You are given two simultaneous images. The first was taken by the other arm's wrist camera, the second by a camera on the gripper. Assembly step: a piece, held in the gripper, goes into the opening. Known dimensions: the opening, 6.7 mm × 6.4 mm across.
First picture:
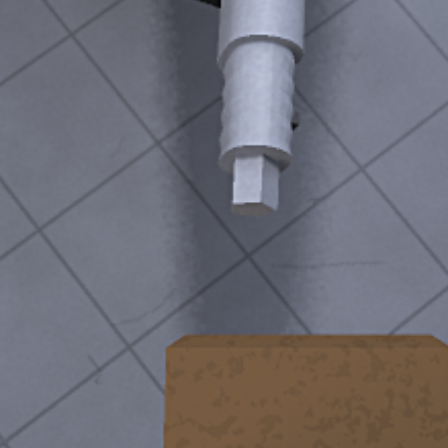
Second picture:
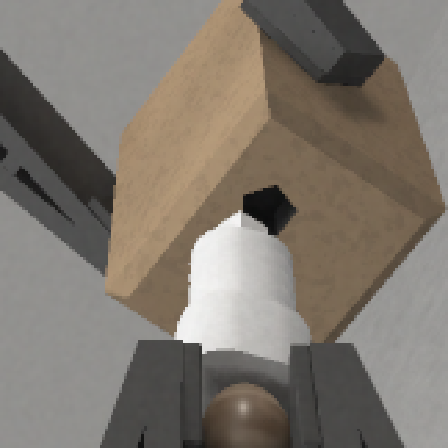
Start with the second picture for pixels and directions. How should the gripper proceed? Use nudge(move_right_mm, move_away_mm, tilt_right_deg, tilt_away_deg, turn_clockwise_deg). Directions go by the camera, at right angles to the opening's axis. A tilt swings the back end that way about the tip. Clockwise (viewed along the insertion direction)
nudge(3.1, 5.2, 1, -2, 19)
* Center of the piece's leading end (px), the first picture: (252, 209)
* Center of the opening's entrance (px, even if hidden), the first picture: (268, 347)
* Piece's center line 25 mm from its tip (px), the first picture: (261, 26)
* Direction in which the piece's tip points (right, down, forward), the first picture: [-0.04, 0.94, -0.34]
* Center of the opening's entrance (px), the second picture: (267, 211)
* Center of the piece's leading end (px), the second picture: (241, 234)
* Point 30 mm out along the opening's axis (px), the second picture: (281, 346)
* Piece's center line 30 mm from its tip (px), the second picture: (244, 401)
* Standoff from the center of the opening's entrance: 16 mm
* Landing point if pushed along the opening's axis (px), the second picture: (237, 172)
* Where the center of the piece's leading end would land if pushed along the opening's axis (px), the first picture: (252, 336)
